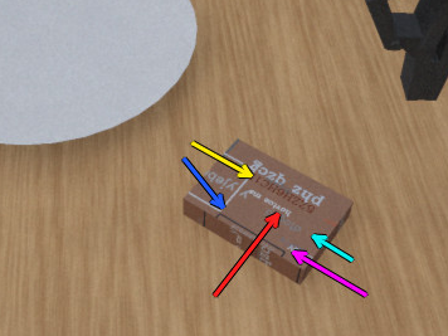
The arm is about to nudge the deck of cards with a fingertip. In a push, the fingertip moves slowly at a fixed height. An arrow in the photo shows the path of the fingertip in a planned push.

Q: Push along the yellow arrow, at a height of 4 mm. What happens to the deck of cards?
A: It slides, and turns clockwise by about 15° (seen from above).
